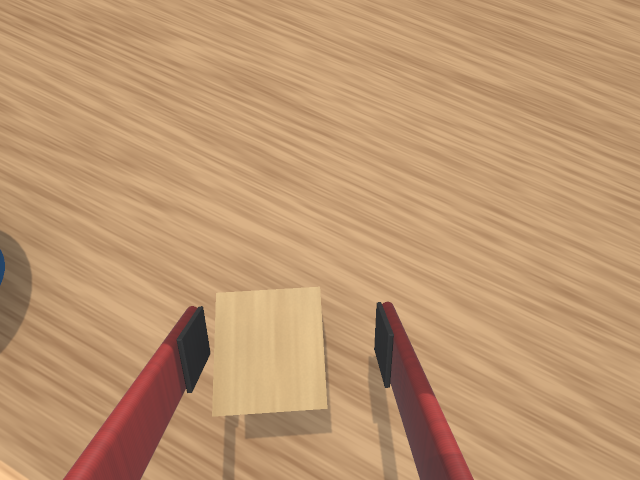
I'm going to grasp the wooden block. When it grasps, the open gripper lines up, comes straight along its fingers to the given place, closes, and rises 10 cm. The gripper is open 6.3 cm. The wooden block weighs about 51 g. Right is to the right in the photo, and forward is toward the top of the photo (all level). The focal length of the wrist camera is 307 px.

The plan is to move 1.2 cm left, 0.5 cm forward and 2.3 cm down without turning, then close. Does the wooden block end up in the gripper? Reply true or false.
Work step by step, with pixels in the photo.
Open fingertips: [200, 318] and [339, 314]
Their height above the table: 2.6 cm
Way in: clear.
The fingers overlap it by 3.5 cm from their tips.
Width at the pads: 4.0 cm
Once gripped, the pads press on it head-on.
Weight: about 51 g
Center of mass: [277, 344]
The pads can hold that.
Answer: true
